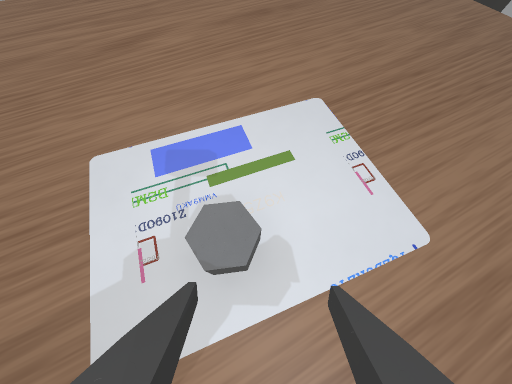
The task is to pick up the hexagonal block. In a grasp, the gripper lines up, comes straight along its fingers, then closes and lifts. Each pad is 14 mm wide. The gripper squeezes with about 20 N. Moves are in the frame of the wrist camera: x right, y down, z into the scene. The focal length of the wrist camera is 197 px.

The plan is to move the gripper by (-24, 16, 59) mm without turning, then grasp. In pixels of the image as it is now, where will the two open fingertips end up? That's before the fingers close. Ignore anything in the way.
(189, 274) and (274, 277)

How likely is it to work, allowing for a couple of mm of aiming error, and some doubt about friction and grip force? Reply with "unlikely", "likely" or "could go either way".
unlikely
